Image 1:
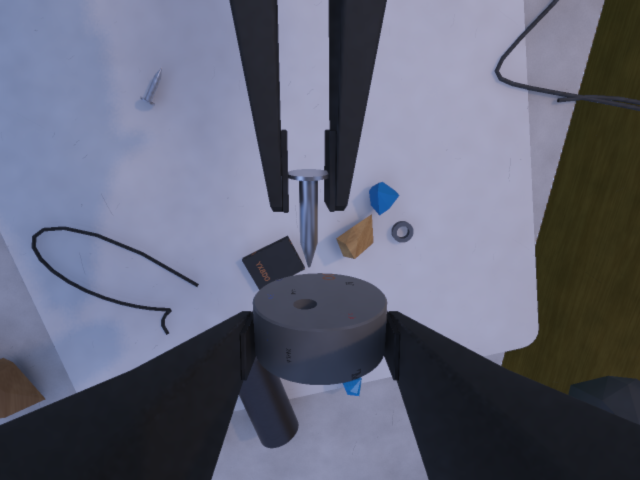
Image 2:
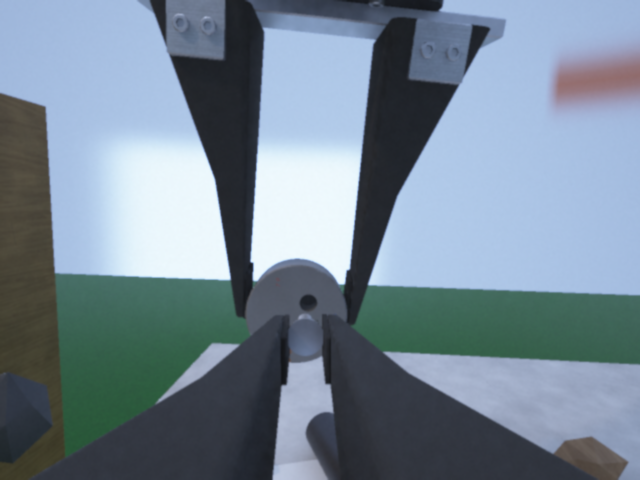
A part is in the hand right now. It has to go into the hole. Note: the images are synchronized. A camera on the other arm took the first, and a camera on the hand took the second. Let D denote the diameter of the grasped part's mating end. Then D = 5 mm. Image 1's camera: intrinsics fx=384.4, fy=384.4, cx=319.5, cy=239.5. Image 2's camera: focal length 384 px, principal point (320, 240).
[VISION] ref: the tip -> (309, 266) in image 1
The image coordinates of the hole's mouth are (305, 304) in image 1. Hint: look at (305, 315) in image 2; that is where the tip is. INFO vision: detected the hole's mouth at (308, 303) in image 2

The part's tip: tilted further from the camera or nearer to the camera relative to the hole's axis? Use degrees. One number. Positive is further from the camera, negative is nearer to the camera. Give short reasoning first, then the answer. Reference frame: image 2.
If it were straight, the part would be seen about 18° from end-on
It's seen about 14° from end-on
Its rear end leans 18 - 14 = 4° nearer to the camera, so its tip points further from the camera
So: +4
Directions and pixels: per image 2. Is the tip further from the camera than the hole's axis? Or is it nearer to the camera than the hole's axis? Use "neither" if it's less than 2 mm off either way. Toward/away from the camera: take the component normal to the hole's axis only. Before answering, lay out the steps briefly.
Image 2: tip at (305, 315), hole at (308, 303)
Image 1: tip at (309, 266), hole at (305, 304)
Let g be the gap along the axis, d the offset away from image 2's camera, and s the offset to the right in image 2
s ≈ -1.4 mm
In image 2 it looks 4.4 mm out along the axis: 0.28 g + 0.96 d + 0.02 s = 4.4
In image 1 it looks 10.3 mm out along the axis: 0.9 g + 0.43 d - 0.02 s = 10.3
Solving: g = 10.7 mm, d = 1.5 mm
So: neither
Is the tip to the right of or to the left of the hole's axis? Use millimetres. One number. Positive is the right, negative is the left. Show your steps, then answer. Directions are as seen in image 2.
Tip at (305, 315), hole at (308, 303)
Gap along the axis ≈ 10.6 mm
Pushed straight in, it lands at (305, 307)
Its miss has a component of 3.5 px to the left
Scale that way ≈ 2.58 px/mm
Offset = 3.5 / 2.58 = 1.4 mm
So: -1.4
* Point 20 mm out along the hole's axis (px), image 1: (304, 236)
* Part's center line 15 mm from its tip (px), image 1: (308, 215)
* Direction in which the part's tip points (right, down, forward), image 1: [0.00, 0.94, 0.35]
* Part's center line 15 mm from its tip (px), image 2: (305, 326)
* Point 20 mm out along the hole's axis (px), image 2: (309, 319)
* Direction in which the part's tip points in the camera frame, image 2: [-0.04, -0.04, 1.00]
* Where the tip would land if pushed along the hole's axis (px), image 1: (309, 301)
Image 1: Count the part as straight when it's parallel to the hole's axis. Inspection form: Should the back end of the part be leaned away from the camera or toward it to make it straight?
The back end should be leaned 4° away from the camera.
